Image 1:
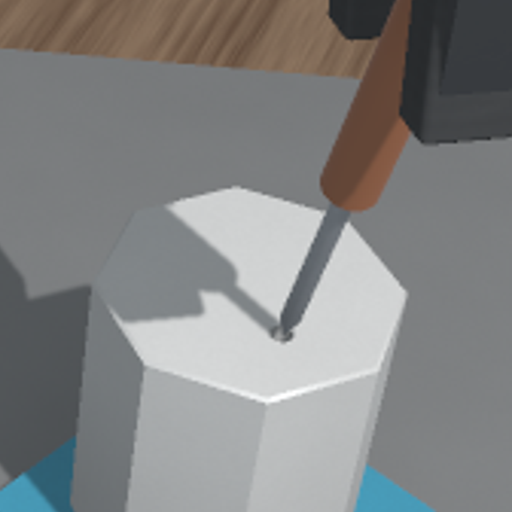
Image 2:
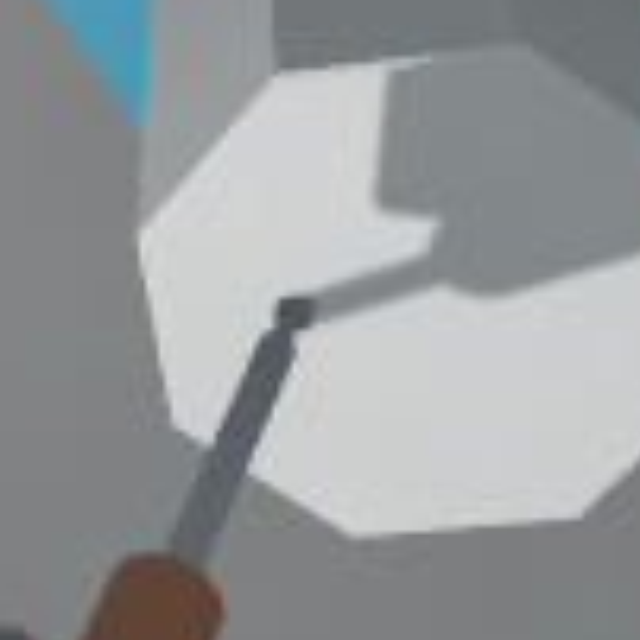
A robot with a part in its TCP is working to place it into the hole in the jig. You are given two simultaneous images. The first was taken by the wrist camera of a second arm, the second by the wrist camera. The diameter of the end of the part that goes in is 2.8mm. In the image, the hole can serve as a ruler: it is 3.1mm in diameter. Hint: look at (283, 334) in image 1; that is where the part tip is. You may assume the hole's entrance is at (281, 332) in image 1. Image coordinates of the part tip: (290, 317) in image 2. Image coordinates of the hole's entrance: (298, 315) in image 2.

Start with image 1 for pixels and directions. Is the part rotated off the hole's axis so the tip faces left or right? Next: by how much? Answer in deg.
Left, 8°
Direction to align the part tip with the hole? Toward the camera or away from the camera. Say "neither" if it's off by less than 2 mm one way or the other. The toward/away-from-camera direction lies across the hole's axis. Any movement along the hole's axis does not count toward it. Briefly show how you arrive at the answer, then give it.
Image 1: tip at (283, 334), hole at (281, 332)
Image 2: tip at (290, 317), hole at (298, 315)
Let g be the gap along the axis, d the offset away from image 1's camera, and s the offset to the right in image 1
s ≈ 0.3 mm
In image 1 it looks -0.2 mm out along the axis: 0.73 g + 0.68 d = -0.2
In image 2 it looks -0.6 mm across the axis (right is positive): 0.86 d - 0.51 s = -0.6
Solving: g = 0.2 mm, d = -0.5 mm
Answer: neither
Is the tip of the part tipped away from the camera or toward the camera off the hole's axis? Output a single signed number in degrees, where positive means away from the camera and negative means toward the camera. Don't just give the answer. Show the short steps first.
If it were straight, the part would be seen about 47° from end-on
It's seen about 35° from end-on
Its back end leans 47 - 35 = 12° toward the camera, so its tip points away from the camera
Answer: 12
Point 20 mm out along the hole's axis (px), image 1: (303, 217)
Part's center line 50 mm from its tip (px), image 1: (390, 97)
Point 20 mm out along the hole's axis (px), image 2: (306, 478)
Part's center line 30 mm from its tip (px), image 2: (179, 569)
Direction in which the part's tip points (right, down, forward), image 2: [0.41, -0.44, 0.80]
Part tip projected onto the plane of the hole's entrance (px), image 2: (290, 315)
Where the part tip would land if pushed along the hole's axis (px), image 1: (283, 335)
